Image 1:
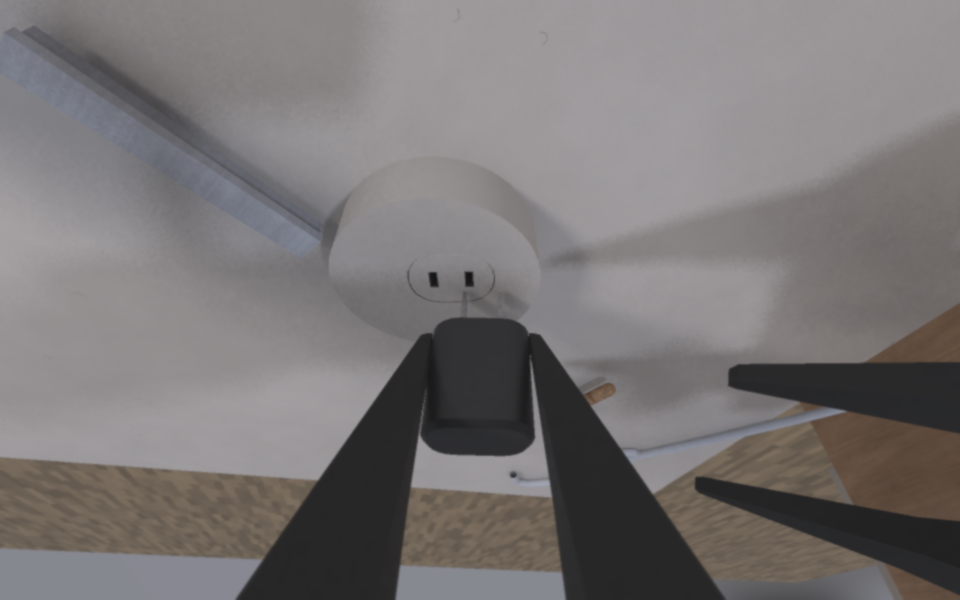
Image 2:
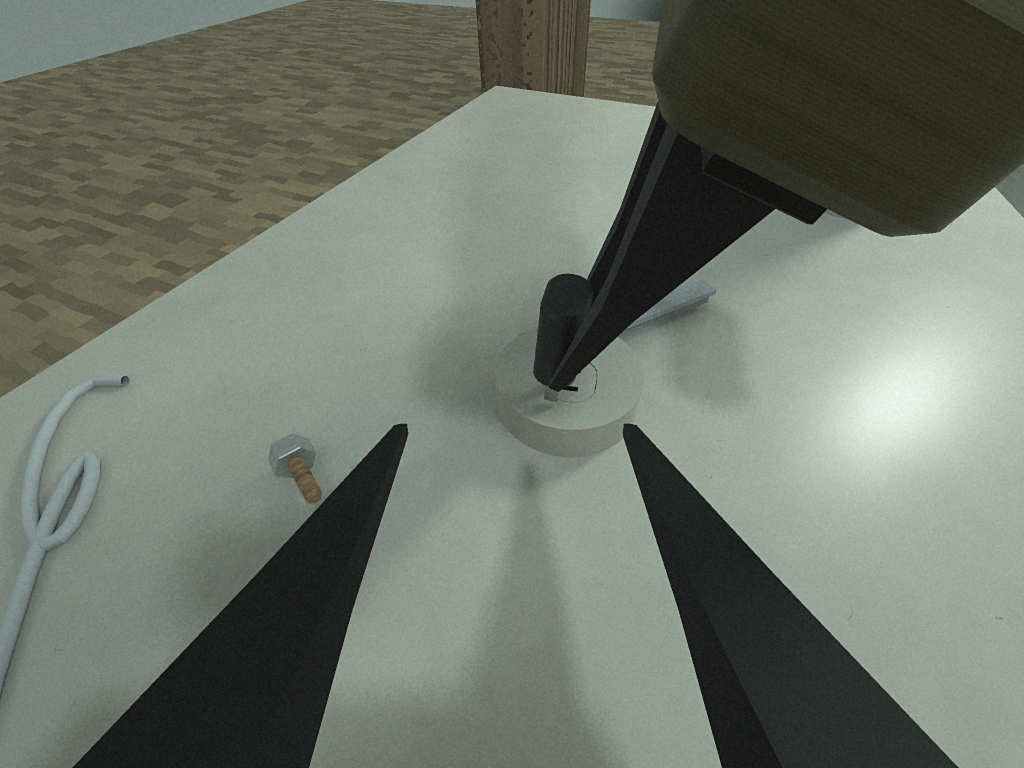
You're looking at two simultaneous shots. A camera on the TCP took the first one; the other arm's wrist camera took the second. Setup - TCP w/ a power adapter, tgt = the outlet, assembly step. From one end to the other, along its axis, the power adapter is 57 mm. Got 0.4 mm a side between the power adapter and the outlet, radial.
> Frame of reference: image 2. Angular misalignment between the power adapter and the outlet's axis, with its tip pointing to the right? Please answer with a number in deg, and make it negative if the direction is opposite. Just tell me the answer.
-4
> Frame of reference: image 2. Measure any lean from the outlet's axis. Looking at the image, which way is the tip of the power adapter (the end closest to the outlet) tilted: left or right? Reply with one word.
left
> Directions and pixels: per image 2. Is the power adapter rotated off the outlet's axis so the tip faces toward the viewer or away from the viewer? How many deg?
1° toward
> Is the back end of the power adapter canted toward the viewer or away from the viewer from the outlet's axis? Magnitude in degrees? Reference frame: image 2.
1° away
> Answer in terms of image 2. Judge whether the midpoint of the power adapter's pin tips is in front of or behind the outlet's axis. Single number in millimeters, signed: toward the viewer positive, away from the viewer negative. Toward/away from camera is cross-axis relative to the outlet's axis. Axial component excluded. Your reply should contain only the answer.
10
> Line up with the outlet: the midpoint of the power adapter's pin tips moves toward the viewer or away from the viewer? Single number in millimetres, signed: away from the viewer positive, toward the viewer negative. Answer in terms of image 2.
10
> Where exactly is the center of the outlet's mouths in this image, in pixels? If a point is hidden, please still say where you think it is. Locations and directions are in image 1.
x=451, y=279
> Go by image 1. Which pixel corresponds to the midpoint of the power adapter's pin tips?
x=482, y=297
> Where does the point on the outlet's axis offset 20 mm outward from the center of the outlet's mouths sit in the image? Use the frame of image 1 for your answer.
x=448, y=324
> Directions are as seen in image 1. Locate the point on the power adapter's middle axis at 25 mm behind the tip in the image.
x=480, y=350
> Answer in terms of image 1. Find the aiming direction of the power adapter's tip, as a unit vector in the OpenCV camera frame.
[0.03, -0.71, 0.71]
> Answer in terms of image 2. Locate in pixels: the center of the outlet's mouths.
x=571, y=379
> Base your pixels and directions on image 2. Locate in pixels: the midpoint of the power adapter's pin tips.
x=552, y=390
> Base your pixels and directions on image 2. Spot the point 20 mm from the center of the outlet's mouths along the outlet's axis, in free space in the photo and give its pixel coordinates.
x=574, y=349
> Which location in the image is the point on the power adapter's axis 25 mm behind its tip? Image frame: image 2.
x=558, y=352
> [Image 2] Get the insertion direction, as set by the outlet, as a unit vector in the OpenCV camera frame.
[0.02, 0.67, 0.74]
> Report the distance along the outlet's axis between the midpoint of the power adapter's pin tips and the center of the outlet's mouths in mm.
2 mm
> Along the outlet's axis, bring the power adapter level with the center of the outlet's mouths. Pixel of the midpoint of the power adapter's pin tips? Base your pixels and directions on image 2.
x=552, y=392
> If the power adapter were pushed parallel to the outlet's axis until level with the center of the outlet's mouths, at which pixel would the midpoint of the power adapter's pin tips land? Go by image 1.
x=482, y=293
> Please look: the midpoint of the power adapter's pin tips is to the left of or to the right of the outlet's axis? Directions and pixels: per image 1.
Right
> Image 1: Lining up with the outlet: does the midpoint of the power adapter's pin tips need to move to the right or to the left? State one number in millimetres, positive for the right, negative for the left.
-11
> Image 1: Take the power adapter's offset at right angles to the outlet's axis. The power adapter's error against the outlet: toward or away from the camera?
Away
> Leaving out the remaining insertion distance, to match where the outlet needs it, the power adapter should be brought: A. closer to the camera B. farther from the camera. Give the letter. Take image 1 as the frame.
A
